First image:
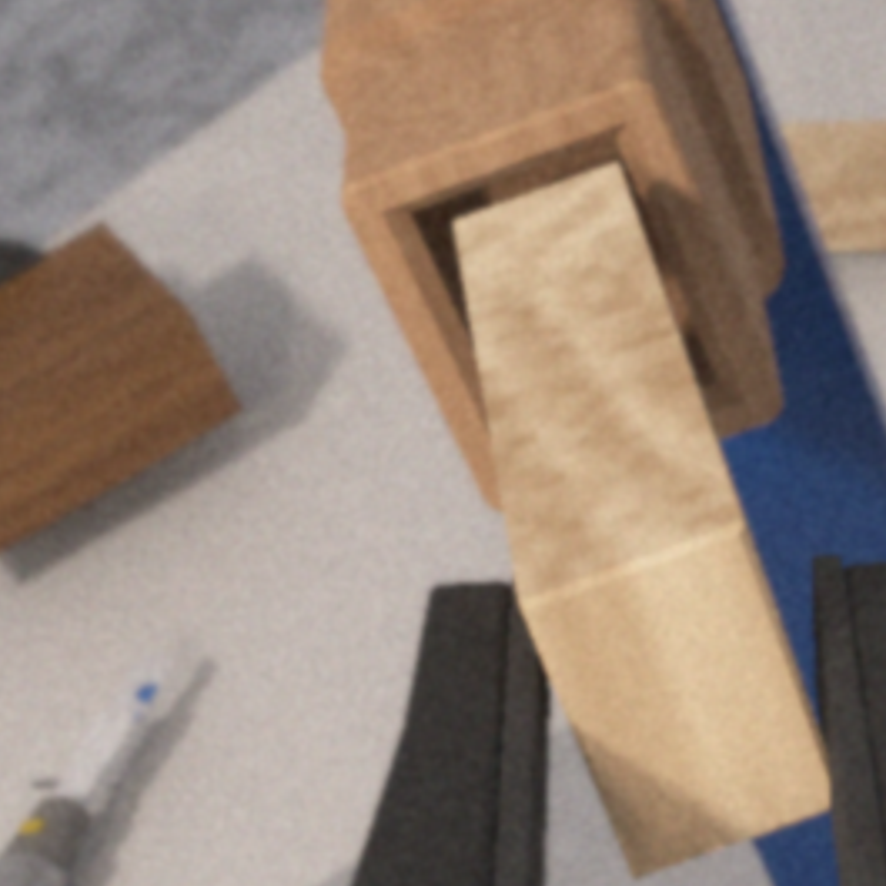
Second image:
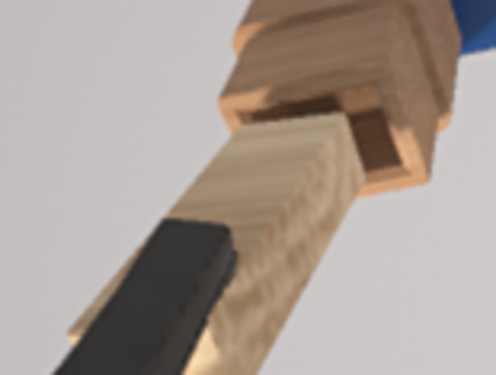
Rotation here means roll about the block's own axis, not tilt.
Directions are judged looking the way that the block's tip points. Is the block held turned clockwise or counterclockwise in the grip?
Counterclockwise
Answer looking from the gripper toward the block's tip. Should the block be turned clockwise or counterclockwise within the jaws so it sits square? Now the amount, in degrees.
16 deg clockwise
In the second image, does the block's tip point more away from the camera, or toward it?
Away
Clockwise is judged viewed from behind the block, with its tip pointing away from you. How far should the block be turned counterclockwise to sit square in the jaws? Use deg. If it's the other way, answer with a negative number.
-16
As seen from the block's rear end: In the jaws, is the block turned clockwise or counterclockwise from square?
Counterclockwise
